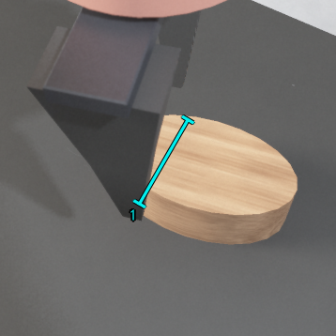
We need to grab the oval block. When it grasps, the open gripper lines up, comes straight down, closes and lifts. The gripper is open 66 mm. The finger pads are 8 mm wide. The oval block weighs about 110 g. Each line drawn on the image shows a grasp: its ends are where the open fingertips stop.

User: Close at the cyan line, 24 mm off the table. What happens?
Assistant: It's held firmly, and lifts cleanly.
